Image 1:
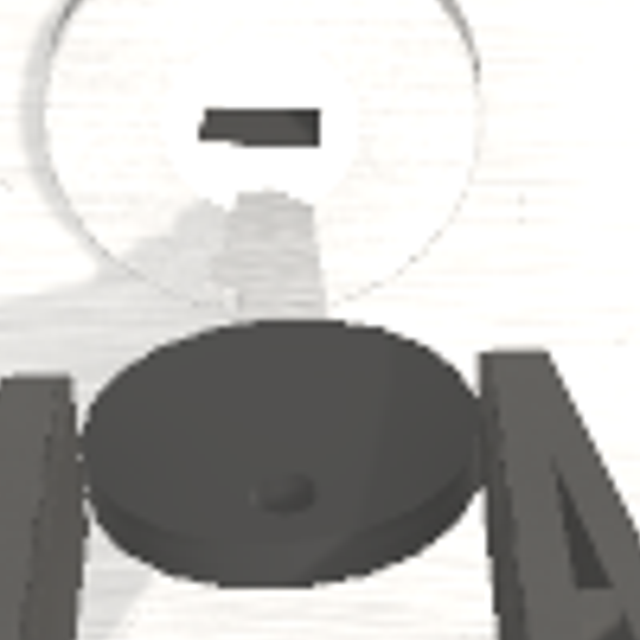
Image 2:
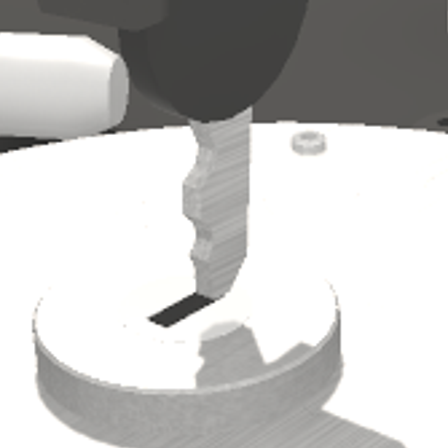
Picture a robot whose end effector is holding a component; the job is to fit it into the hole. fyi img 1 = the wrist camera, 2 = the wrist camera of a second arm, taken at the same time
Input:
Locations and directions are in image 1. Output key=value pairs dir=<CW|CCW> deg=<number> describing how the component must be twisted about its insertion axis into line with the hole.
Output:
dir=CW deg=5
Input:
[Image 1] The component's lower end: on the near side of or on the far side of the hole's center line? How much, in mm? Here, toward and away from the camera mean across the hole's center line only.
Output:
4.2 mm to the far side
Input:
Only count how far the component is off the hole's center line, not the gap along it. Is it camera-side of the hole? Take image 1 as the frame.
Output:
No.
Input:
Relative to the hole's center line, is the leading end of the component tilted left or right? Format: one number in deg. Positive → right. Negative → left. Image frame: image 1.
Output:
-5
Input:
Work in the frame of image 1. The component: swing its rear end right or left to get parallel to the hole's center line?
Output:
left
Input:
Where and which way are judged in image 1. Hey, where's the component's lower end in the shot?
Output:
(255, 202)
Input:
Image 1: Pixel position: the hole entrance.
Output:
(260, 127)
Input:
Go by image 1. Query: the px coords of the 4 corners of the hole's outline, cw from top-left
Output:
(200, 106), (321, 109), (320, 148), (199, 144)
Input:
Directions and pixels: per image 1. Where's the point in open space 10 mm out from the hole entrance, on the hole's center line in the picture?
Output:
(254, 195)
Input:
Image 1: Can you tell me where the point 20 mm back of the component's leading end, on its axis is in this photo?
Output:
(271, 354)
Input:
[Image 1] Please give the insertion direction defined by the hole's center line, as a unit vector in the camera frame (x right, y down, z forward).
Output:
[0.06, -0.48, 0.87]
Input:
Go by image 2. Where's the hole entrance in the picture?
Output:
(185, 307)
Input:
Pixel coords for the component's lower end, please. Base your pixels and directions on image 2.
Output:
(213, 292)
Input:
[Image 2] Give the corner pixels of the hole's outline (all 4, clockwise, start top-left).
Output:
(145, 319), (204, 287), (225, 296), (166, 329)
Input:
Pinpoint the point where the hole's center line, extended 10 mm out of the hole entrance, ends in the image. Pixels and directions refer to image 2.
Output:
(180, 219)
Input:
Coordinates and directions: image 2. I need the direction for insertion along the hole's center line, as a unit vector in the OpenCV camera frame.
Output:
[0.04, 0.86, 0.52]
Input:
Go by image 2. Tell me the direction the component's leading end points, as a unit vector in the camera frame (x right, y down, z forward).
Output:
[-0.03, 0.89, 0.46]
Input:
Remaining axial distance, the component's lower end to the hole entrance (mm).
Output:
3.4 mm
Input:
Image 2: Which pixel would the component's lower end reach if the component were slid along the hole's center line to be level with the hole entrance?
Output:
(214, 321)
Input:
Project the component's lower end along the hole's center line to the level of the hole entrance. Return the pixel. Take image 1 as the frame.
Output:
(257, 179)
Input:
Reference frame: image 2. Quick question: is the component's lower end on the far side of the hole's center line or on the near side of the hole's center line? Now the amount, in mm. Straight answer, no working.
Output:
3.1 mm to the near side
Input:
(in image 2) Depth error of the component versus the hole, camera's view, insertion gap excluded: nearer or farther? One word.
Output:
nearer
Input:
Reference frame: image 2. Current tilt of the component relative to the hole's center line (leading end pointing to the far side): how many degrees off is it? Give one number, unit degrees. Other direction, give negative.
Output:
-4
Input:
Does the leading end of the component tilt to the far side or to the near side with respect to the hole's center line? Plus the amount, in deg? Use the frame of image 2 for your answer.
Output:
4° to the near side
